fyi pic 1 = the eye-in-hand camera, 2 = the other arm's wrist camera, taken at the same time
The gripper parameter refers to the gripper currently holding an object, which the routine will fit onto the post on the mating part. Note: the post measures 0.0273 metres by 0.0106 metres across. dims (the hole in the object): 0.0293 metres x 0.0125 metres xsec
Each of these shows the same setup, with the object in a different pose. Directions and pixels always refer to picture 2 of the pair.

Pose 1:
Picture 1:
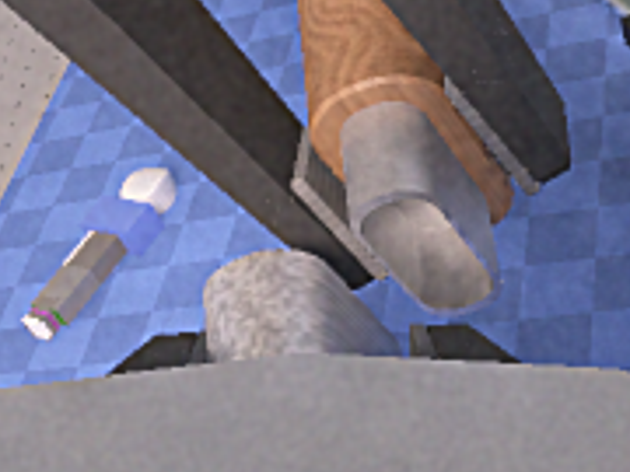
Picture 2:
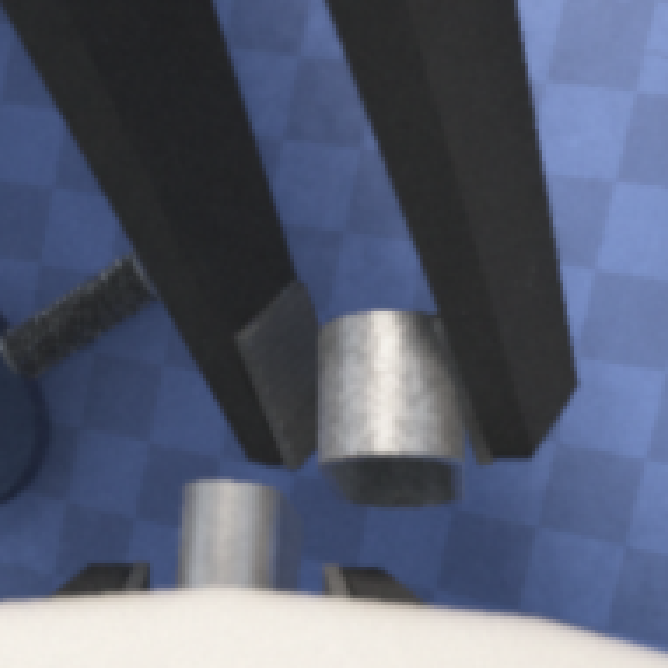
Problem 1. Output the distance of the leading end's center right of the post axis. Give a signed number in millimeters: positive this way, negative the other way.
16.4
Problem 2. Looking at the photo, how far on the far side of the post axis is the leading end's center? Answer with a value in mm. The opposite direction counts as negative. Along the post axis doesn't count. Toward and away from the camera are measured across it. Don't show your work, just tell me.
-2.1
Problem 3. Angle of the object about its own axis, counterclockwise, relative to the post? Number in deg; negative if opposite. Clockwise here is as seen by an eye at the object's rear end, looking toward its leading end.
-1

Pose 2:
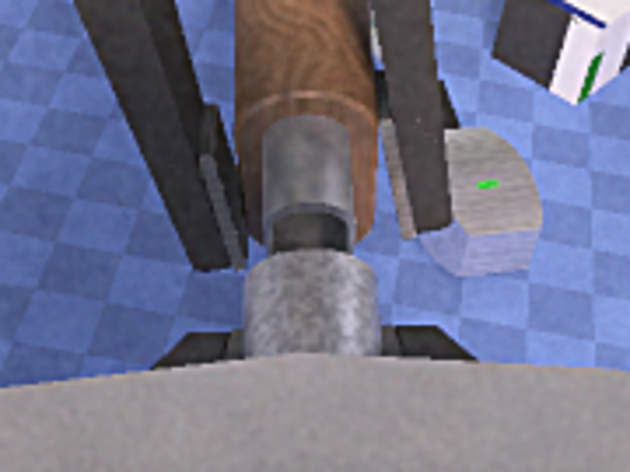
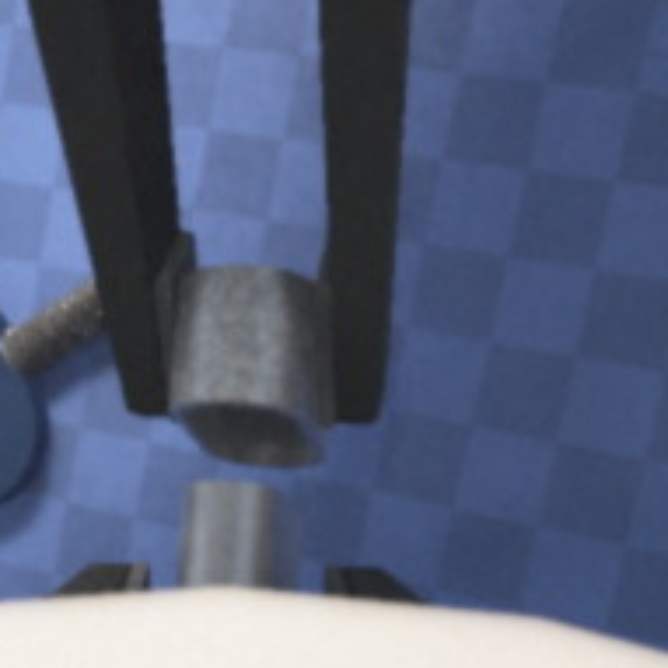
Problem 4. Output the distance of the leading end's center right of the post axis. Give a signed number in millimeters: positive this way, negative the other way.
0.0
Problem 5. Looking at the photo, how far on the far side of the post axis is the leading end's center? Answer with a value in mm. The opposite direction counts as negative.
0.0
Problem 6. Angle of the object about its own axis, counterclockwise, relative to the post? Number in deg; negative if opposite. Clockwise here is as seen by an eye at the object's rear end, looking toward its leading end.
0

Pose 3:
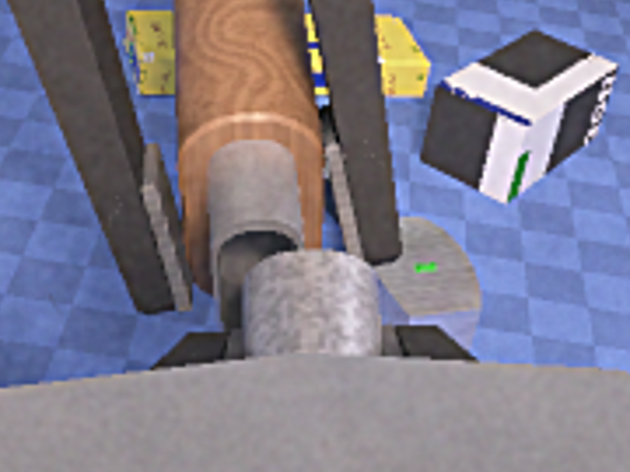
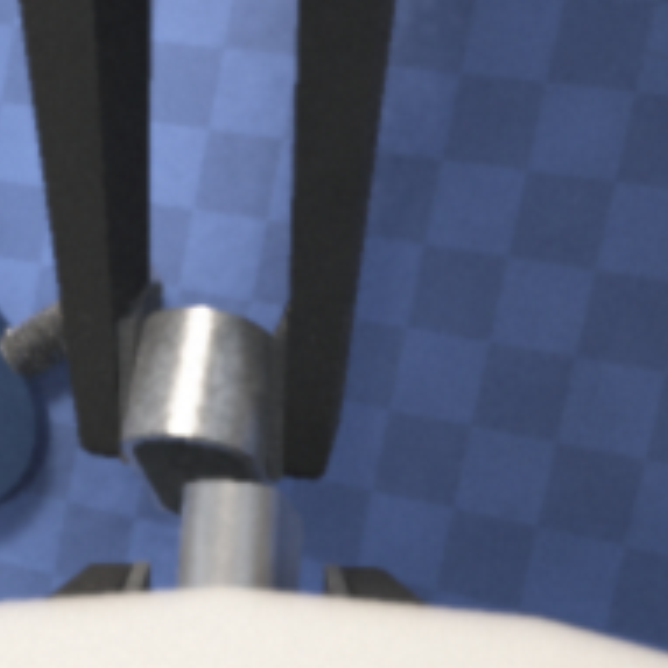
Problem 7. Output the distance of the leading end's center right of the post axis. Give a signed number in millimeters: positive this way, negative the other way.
-5.6
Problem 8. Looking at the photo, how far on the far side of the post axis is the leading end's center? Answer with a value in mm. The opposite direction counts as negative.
3.3
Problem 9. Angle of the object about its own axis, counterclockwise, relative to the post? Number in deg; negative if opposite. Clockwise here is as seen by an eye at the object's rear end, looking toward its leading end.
2

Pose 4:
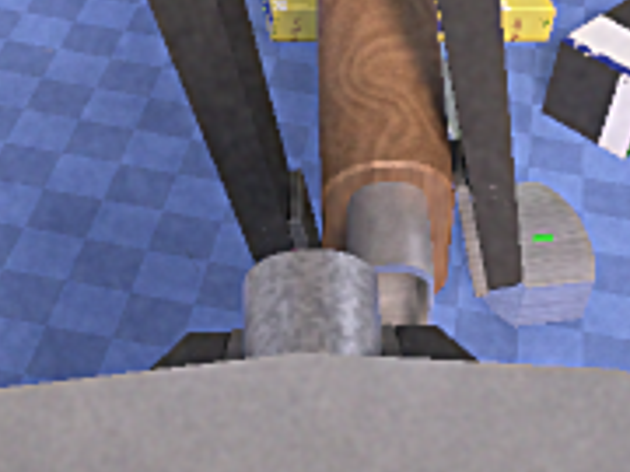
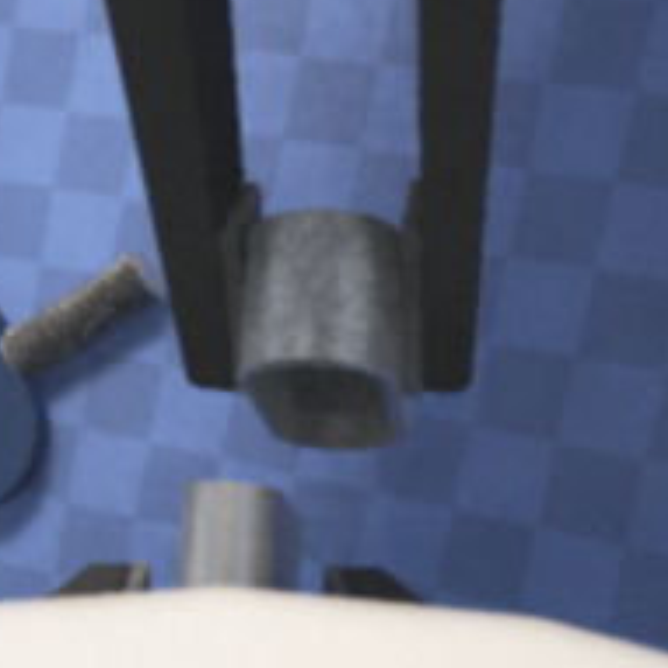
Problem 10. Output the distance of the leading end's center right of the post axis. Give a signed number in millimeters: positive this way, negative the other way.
7.9
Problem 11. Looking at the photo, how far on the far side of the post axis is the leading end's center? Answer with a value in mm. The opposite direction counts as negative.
-14.4
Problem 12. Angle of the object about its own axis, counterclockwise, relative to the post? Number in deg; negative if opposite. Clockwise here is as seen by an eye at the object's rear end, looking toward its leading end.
-1

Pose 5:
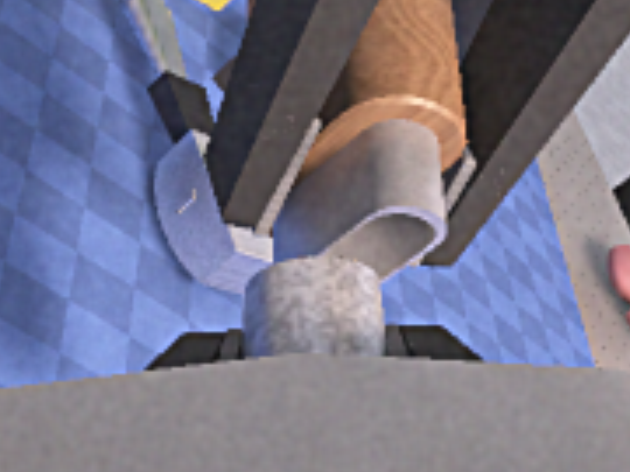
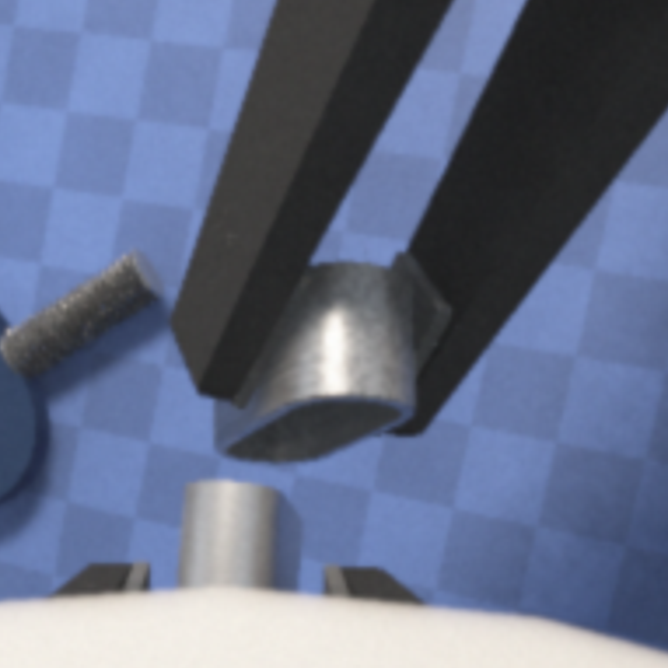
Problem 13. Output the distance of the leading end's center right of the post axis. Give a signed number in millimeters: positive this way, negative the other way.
6.3
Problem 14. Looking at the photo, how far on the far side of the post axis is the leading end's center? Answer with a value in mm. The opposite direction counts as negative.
1.7
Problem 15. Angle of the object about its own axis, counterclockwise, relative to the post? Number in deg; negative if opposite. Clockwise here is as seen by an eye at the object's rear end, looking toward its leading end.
33
